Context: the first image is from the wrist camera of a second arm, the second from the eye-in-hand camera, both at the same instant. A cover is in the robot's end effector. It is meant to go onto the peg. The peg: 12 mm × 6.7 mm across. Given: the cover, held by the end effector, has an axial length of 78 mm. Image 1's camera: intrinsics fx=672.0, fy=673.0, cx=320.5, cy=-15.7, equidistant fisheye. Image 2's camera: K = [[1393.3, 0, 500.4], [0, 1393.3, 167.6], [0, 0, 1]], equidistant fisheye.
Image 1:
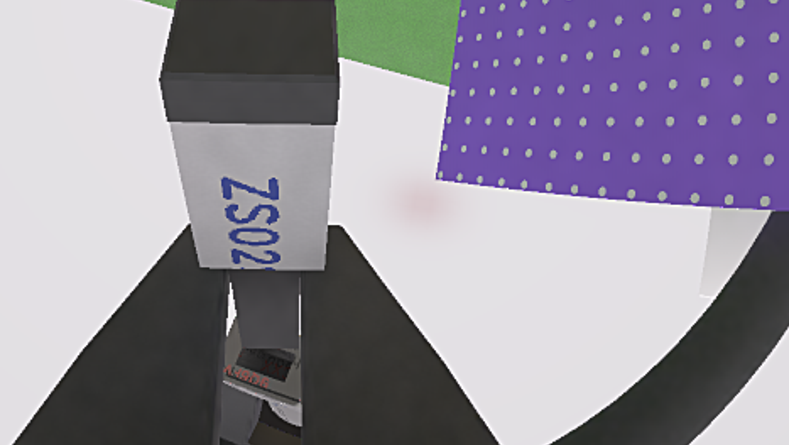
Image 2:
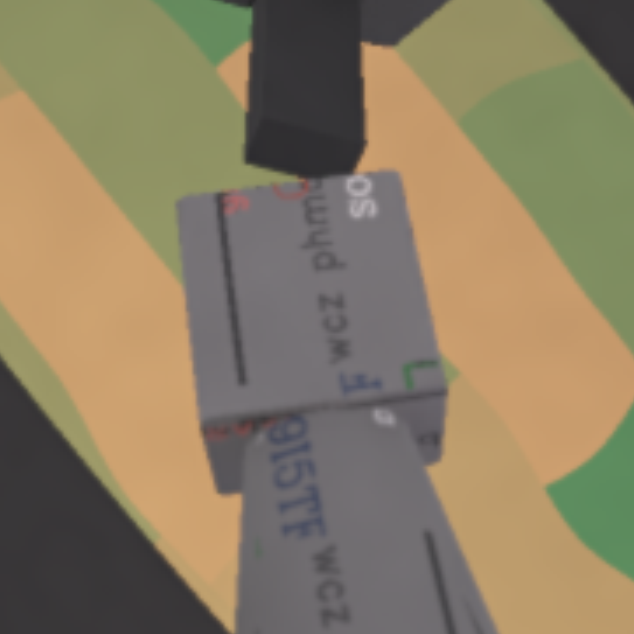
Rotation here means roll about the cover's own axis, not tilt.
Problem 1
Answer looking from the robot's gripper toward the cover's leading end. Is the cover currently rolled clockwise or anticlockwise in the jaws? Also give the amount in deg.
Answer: 2.3° clockwise
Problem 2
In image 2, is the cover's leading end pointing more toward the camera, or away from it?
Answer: away
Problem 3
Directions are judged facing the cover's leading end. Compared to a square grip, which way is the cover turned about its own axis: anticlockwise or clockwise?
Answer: anticlockwise
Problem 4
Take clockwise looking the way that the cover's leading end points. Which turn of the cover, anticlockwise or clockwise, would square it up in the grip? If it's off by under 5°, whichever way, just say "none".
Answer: none
